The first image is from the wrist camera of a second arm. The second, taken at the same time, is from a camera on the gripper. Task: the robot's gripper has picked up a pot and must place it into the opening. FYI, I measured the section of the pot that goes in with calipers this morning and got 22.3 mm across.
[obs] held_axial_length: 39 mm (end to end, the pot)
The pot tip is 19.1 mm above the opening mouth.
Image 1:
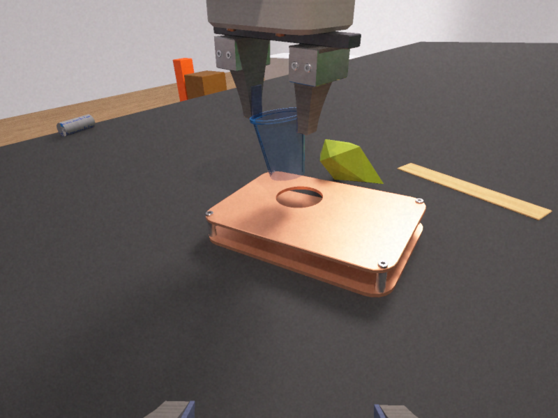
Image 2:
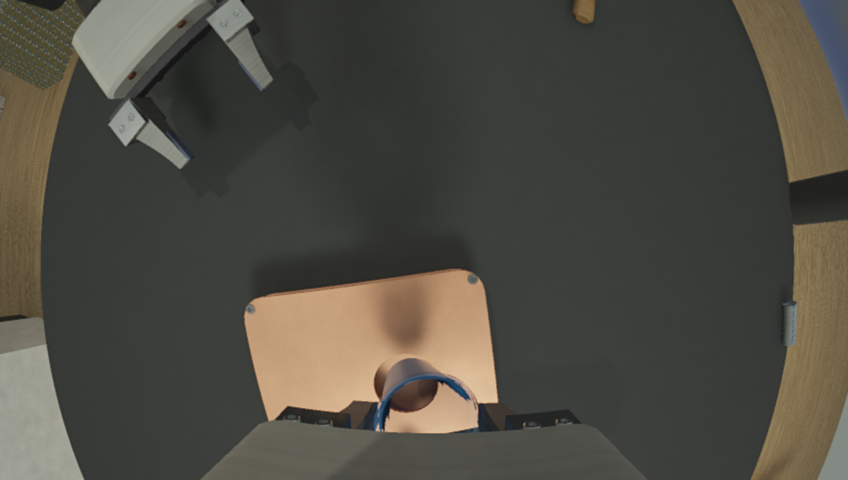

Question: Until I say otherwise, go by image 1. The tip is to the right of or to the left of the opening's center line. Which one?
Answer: left
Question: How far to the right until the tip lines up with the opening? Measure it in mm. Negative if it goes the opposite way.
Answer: 7.4
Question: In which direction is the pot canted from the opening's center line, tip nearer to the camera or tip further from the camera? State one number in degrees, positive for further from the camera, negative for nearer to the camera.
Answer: -4.3
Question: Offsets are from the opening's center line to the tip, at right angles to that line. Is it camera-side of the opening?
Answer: Yes.
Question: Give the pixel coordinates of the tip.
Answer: (287, 174)
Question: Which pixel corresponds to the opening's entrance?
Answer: (299, 196)
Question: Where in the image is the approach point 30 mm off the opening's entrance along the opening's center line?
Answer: (298, 155)
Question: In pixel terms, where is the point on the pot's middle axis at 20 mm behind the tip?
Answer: (282, 144)
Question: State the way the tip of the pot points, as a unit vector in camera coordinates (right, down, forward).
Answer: [0.15, 0.90, 0.41]
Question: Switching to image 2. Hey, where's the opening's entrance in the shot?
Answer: (406, 384)
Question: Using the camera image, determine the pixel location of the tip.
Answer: (411, 381)
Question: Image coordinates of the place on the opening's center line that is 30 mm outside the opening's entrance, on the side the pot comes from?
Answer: (406, 410)
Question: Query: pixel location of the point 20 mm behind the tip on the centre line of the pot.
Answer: (418, 399)
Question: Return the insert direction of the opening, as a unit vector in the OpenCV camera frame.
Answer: [-0.05, 0.05, 1.00]
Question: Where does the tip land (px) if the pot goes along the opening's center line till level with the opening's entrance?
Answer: (410, 367)
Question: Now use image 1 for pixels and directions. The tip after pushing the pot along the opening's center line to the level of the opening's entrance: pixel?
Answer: (288, 200)
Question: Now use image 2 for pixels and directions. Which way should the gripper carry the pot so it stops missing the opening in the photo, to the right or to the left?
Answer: It should carry it to the left.
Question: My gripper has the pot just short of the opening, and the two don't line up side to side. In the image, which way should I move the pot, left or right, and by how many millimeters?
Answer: Left, 2.4 mm
